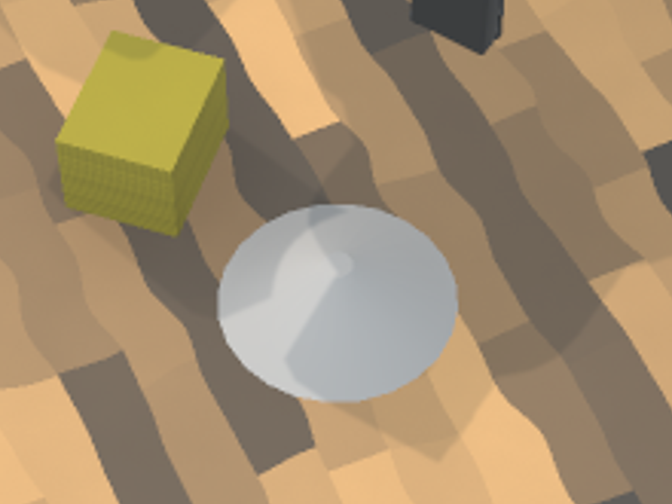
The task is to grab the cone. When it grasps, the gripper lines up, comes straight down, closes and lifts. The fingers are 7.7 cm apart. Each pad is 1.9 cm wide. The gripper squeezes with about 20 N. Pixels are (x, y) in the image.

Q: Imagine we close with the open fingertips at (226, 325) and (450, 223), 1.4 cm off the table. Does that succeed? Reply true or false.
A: false
